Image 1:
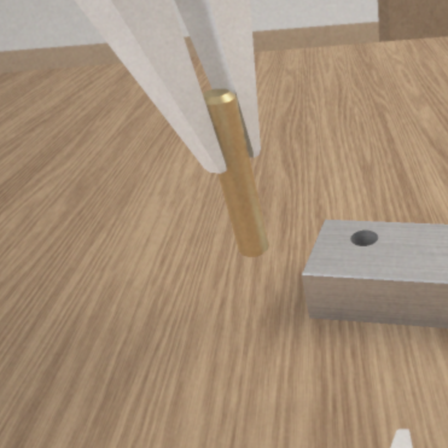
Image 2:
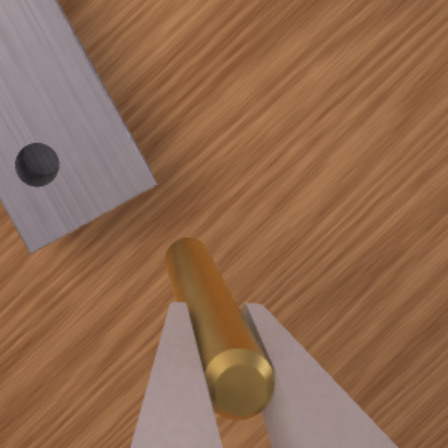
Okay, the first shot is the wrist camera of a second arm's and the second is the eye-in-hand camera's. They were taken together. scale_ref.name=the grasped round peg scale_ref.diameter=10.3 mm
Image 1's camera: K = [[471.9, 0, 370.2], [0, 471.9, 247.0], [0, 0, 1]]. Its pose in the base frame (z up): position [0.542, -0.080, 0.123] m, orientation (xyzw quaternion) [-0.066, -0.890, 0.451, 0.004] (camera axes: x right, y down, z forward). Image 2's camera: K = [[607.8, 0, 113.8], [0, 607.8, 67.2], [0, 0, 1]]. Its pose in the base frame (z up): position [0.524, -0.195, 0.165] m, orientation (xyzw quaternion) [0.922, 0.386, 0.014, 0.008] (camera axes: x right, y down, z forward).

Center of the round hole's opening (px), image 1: (364, 238)
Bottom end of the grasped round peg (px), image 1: (254, 250)
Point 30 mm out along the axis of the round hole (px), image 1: (359, 165)
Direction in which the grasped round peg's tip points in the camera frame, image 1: [0.05, 0.80, 0.59]
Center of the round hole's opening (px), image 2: (37, 164)
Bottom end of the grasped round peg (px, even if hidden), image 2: (186, 257)
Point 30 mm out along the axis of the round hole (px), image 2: (20, 194)
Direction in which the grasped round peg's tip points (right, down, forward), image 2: [-0.02, -0.02, 1.00]
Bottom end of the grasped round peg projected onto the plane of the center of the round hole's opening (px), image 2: (182, 247)
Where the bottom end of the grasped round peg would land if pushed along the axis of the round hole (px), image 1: (258, 267)
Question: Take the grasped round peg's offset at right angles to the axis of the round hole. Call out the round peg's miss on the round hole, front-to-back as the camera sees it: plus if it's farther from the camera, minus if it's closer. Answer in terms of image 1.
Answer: -8.1 mm
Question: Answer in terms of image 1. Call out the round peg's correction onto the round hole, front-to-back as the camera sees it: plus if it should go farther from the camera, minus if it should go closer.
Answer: +8.1 mm
